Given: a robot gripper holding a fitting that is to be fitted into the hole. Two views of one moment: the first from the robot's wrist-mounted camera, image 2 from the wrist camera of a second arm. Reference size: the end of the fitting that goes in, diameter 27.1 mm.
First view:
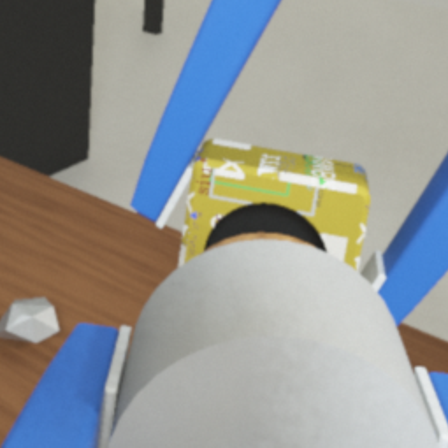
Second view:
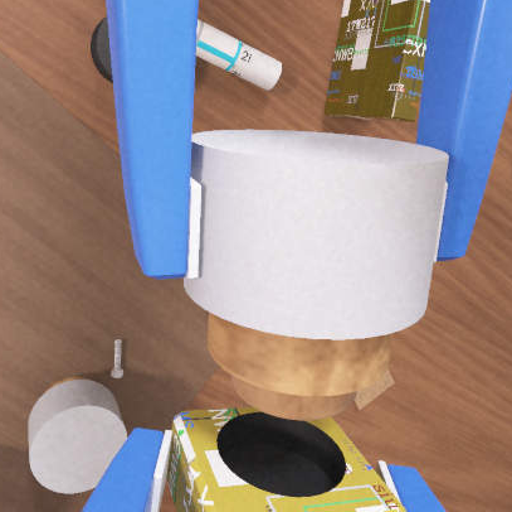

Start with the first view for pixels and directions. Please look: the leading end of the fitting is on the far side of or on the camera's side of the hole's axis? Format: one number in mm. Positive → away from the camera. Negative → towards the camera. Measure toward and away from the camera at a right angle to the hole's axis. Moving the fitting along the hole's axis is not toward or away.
0.0

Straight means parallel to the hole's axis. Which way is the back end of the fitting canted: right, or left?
It's canted right.

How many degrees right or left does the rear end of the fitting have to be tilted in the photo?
6° left.
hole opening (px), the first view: [265, 261]
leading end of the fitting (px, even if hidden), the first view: [260, 297]
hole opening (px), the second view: [280, 449]
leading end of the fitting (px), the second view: [293, 384]
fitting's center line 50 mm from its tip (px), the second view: [313, 152]
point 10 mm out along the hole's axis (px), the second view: [288, 409]
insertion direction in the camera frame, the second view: [-0.15, 0.97, 0.21]
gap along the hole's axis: 16.1 mm
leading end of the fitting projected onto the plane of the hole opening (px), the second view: [280, 449]
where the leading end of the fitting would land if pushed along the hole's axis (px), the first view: [265, 261]

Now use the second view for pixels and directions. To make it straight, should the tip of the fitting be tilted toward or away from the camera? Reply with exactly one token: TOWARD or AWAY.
TOWARD

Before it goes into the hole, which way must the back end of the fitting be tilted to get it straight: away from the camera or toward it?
The back end must be tilted 3° away from the camera.

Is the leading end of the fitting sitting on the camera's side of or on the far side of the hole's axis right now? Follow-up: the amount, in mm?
0.0 mm
